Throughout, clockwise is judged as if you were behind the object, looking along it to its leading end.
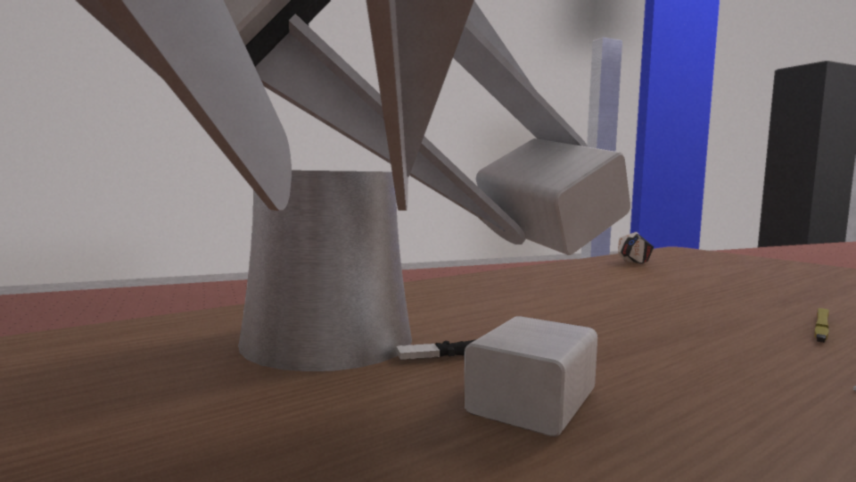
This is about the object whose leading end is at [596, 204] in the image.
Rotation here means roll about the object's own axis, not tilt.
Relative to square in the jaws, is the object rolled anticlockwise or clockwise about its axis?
Anticlockwise
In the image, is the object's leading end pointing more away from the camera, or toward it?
Toward
